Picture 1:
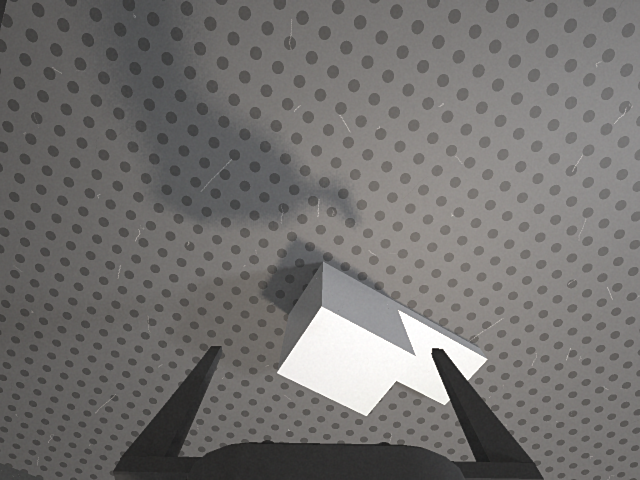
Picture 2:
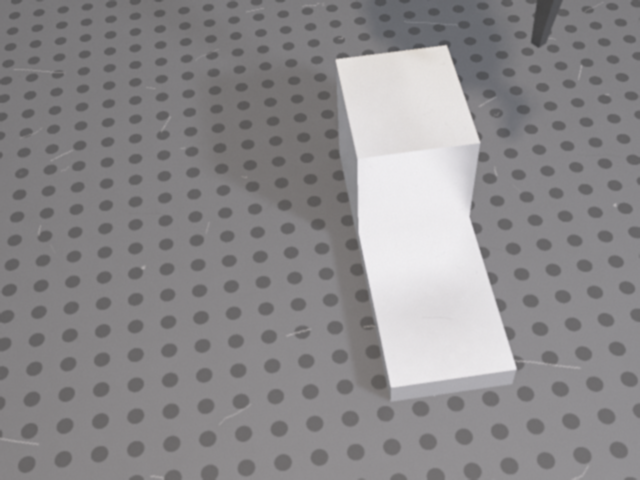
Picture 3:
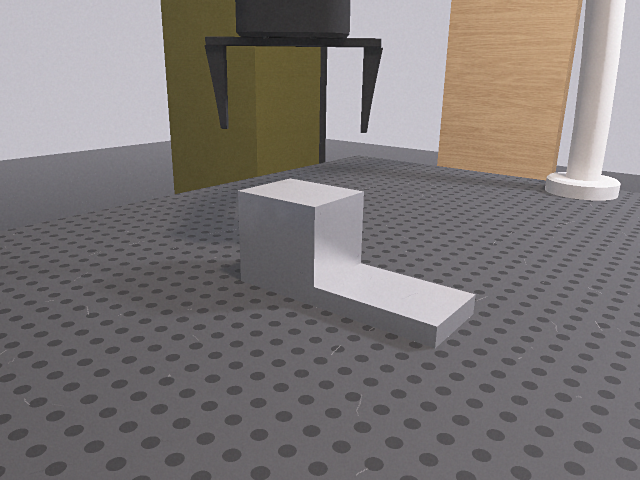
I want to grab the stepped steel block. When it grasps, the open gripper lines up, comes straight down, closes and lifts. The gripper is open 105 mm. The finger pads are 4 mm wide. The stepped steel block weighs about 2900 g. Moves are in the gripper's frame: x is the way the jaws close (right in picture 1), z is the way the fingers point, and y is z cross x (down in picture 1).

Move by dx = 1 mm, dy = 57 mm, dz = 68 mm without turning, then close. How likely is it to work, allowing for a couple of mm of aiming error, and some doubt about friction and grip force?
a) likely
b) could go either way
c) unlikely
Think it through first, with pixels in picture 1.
Open fingertips: [258, 353] and [397, 355]
Their height above the table: 41 mm
Way in: clear.
The fingers overlap it by 30 mm from their tips.
They meet a corner or a slope.
That's too steep for friction to hold.
Answer: c
